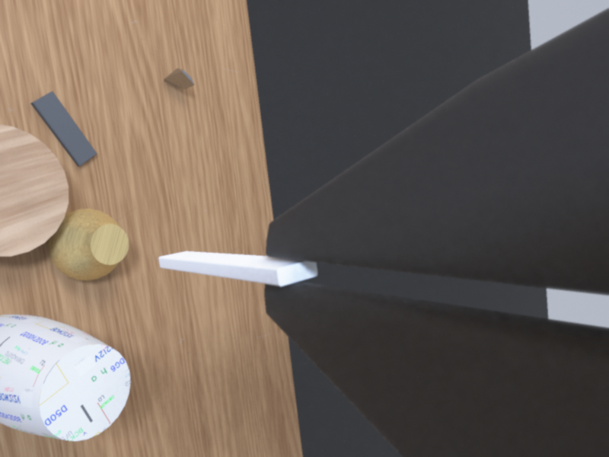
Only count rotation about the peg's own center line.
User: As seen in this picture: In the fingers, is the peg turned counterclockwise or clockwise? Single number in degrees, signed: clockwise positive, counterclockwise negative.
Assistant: -12

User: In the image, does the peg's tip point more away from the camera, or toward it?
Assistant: away

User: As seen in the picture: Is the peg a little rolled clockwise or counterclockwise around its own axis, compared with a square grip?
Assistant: counterclockwise

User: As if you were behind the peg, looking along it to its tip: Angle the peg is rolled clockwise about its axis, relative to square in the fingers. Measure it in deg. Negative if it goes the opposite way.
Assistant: -12
